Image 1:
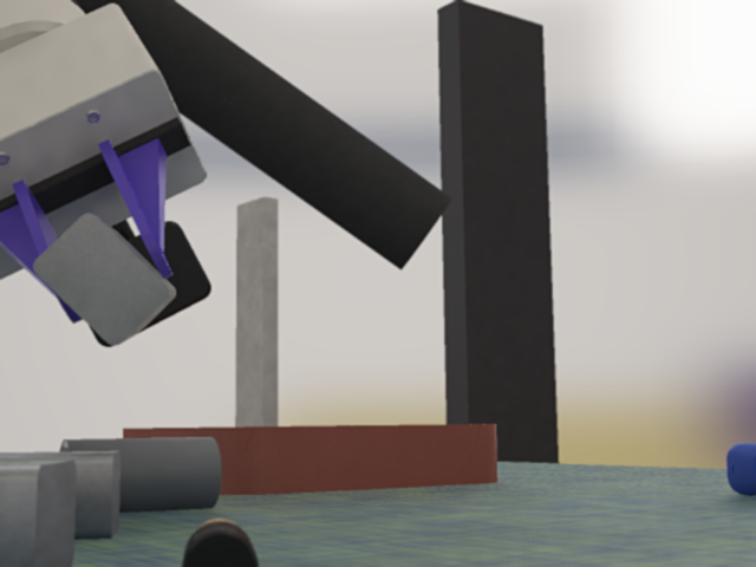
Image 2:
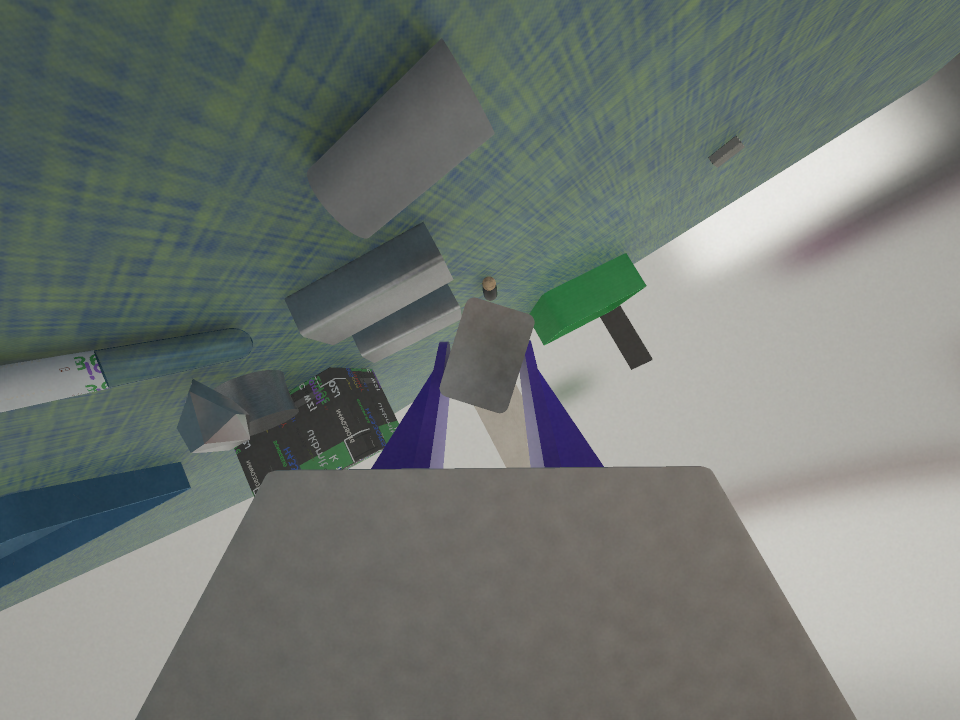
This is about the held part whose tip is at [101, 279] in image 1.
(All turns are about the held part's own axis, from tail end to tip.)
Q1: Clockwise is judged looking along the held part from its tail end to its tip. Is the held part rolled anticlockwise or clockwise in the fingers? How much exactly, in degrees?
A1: 18° clockwise
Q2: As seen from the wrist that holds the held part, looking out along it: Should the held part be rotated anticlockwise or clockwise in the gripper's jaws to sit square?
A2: anticlockwise
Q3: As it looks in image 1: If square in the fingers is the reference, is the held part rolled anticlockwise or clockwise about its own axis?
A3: anticlockwise
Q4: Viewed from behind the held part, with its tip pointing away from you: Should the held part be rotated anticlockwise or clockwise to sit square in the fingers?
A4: anticlockwise
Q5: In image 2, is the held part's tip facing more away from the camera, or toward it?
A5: away
